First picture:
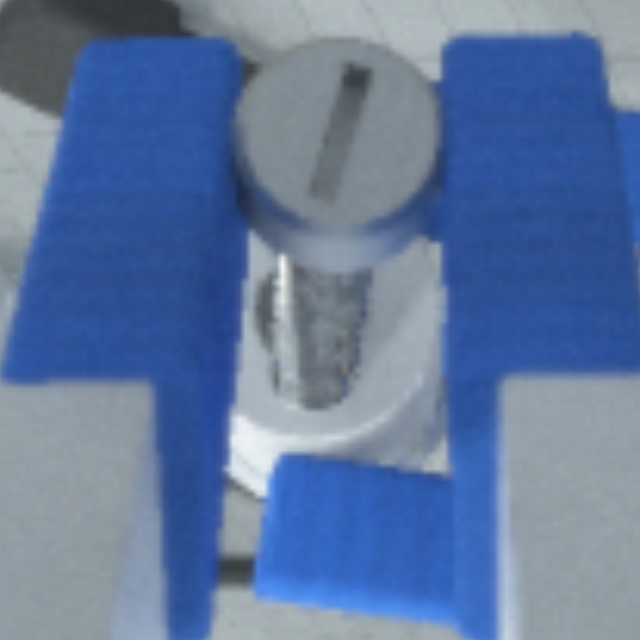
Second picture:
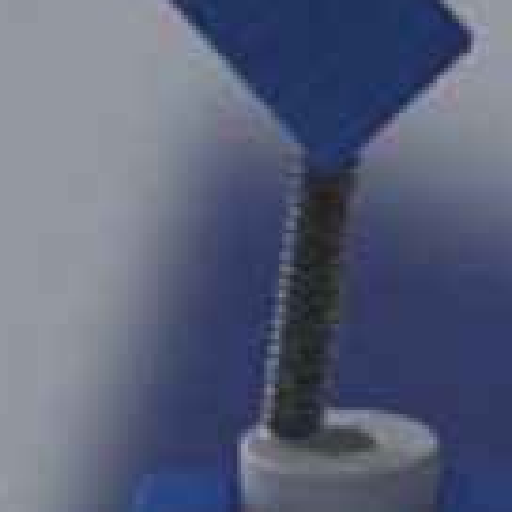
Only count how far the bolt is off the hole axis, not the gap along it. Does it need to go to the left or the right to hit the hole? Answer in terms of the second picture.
right
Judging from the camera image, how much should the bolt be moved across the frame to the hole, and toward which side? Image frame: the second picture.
4.4 mm toward the right
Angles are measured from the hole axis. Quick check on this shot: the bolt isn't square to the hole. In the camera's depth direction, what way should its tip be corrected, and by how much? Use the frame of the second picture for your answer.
Toward the camera, 3°
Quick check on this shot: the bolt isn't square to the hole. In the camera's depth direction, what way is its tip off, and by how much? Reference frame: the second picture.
Away from the camera, 3°
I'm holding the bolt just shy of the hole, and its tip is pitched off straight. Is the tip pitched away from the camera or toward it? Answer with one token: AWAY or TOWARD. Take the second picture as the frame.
AWAY
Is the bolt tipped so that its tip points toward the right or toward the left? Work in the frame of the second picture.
Its tip points toward the left.
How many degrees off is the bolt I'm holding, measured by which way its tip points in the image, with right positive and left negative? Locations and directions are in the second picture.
-8°
